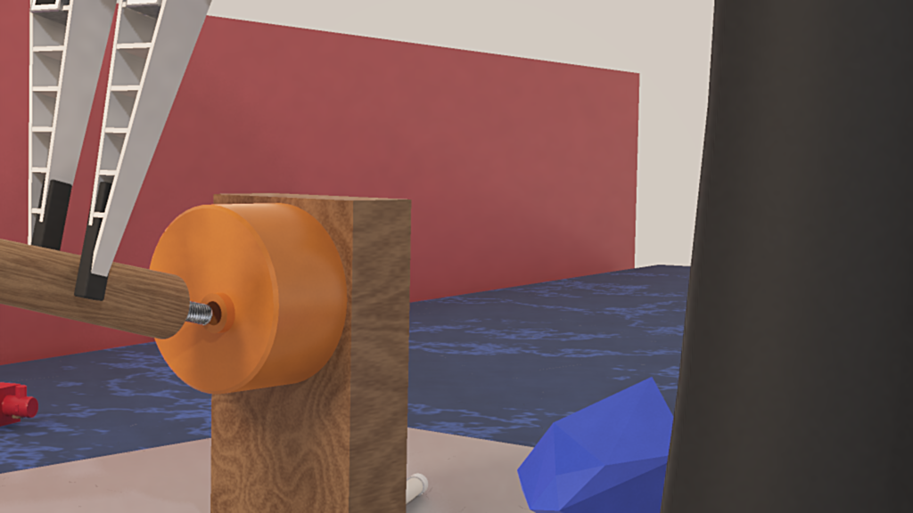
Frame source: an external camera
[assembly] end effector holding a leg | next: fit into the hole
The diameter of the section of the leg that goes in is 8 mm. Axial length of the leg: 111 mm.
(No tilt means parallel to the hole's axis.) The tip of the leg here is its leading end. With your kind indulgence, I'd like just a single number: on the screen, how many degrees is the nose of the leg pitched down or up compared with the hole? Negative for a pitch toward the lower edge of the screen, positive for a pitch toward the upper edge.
-13°

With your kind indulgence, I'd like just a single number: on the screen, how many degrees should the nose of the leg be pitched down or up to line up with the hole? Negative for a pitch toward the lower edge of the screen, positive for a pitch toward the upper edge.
+13°

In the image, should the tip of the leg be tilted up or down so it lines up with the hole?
up

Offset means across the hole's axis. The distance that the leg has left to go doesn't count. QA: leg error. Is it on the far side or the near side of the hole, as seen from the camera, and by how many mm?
Far side, 2 mm

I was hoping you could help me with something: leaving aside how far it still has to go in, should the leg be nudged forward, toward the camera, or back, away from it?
forward
